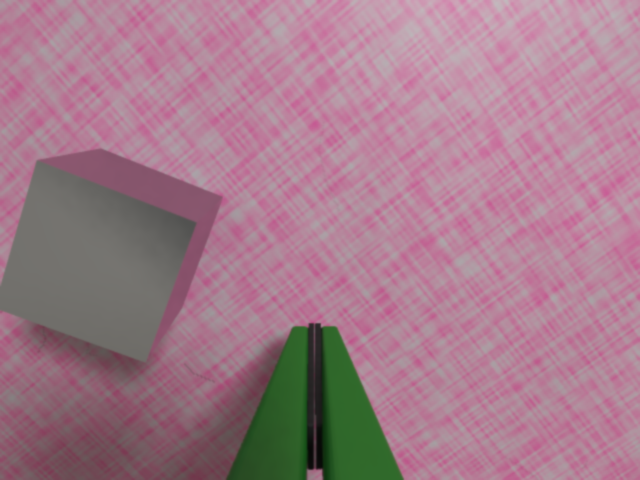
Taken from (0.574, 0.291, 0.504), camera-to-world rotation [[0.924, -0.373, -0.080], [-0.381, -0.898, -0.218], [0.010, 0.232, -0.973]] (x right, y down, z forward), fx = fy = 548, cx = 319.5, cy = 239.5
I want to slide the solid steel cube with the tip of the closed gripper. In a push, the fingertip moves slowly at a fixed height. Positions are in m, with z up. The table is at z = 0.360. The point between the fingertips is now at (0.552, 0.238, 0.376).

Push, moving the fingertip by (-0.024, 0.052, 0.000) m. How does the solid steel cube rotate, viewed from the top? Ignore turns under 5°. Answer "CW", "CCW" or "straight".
CCW
